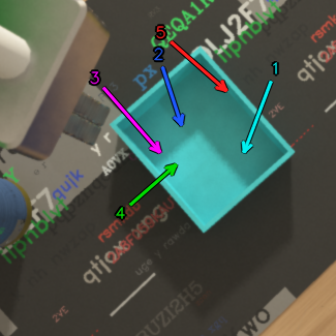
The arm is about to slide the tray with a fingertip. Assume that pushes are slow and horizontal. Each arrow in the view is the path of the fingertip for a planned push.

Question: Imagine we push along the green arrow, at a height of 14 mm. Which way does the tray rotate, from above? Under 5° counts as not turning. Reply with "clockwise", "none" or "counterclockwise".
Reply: none
